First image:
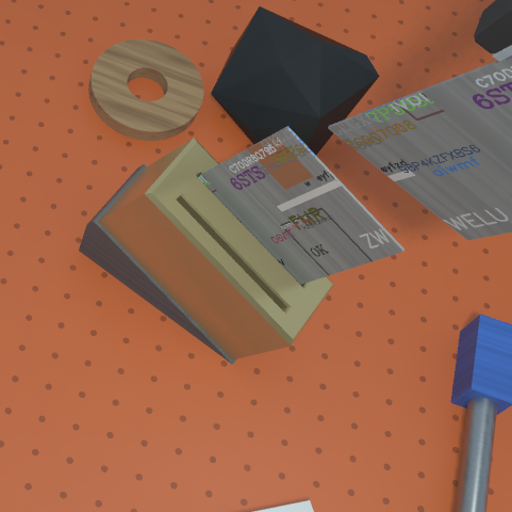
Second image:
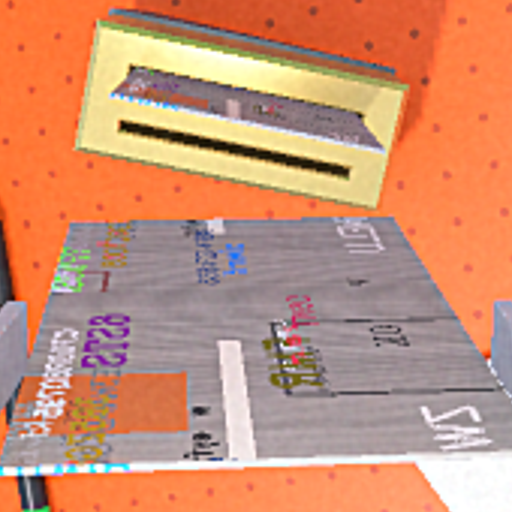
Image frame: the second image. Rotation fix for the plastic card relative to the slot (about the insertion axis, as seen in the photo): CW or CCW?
CW
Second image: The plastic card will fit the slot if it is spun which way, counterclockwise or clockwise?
clockwise
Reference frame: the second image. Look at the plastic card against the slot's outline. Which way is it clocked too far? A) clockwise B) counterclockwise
B
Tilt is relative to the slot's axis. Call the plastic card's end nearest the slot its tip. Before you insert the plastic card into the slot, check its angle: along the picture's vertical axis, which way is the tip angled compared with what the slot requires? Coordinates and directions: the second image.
Up
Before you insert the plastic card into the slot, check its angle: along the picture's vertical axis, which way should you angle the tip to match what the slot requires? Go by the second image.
Down
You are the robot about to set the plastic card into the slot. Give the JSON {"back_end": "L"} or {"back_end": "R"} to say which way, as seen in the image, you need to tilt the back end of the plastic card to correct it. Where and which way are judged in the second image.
{"back_end": "L"}
